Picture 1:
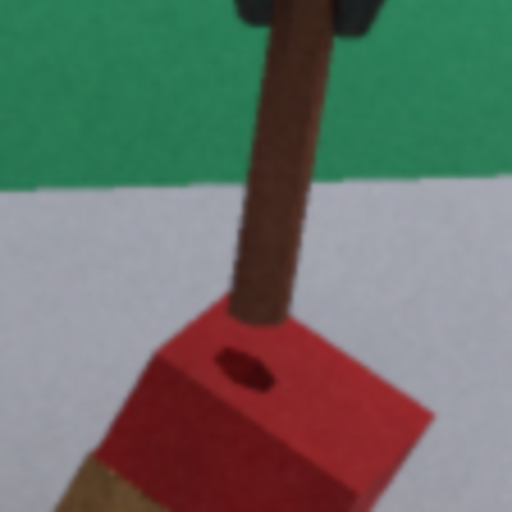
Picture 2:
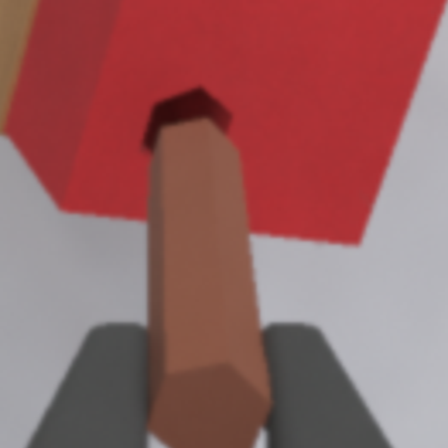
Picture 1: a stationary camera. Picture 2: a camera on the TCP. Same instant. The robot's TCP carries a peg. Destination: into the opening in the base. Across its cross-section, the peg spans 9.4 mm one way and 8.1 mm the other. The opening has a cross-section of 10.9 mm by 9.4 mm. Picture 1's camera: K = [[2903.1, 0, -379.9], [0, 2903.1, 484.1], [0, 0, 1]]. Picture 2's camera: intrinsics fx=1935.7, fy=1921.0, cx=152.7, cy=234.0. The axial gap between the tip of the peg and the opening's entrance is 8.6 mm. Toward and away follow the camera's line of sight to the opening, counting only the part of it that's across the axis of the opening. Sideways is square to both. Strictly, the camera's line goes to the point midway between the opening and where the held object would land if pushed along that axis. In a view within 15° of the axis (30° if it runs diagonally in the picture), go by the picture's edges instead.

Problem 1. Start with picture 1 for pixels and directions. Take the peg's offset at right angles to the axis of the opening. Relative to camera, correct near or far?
Near

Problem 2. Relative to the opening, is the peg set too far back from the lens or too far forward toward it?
Too far back from the lens, 0.7 mm.

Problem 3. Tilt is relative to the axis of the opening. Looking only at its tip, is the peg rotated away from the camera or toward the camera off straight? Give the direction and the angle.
Toward the camera, 4.4°

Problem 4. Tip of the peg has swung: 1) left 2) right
2

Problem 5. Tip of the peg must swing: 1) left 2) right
1

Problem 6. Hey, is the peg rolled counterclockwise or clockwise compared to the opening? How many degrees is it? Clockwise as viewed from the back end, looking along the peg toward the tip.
Clockwise, 1.7°

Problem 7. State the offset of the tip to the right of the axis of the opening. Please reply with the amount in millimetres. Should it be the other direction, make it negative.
-2.7

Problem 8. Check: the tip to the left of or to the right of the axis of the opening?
Left
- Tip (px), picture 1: (257, 315)
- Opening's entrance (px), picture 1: (245, 370)
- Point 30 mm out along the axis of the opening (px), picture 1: (341, 215)
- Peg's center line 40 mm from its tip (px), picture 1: (297, 60)
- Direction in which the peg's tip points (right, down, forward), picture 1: [-0.05, 0.89, 0.45]
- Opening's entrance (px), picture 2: (186, 132)
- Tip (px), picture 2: (193, 160)
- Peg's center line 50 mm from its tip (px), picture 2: (205, 370)
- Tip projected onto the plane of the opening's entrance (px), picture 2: (163, 126)
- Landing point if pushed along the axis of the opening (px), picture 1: (231, 358)
